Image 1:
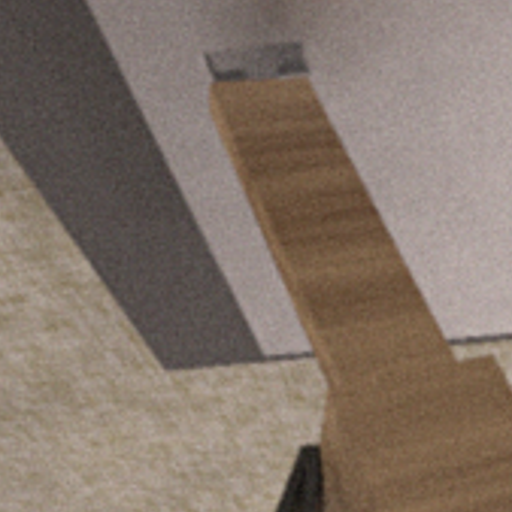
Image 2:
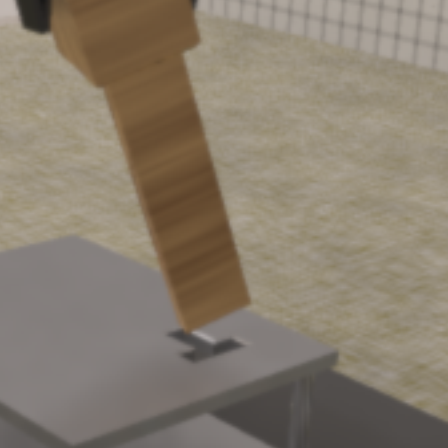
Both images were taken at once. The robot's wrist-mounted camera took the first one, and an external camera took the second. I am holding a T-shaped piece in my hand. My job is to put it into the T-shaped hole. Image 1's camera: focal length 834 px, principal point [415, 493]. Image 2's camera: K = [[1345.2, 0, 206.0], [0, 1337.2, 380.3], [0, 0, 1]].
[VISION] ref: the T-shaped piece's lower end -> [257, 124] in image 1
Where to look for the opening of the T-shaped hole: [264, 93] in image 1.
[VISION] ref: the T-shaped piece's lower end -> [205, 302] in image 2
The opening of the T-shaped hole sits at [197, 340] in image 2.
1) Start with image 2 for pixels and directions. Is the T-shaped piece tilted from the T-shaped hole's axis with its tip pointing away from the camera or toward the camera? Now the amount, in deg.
Away, 14°
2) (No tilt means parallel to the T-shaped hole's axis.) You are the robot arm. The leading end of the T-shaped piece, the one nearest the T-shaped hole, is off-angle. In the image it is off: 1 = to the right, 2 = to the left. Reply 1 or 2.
1
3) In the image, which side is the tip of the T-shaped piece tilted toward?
Right
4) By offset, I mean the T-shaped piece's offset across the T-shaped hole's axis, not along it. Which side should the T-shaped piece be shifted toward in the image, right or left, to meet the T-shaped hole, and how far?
Left, 1 mm
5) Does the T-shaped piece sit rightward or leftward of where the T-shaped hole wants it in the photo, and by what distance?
Rightward, 1 mm
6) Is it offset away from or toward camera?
Toward
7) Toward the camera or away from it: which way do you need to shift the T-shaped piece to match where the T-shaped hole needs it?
Away
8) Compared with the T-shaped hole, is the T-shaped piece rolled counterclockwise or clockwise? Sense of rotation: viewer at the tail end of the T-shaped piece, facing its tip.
Clockwise
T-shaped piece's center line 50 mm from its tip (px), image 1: [357, 336]
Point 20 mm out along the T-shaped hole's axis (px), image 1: [257, 173]
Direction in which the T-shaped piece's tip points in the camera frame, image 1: [-0.38, -0.82, 0.43]
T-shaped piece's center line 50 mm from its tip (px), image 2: [149, 117]
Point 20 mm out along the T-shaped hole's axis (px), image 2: [201, 262]
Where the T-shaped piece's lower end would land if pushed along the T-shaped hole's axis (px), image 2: [202, 343]
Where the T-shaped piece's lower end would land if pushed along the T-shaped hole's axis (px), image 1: [262, 83]
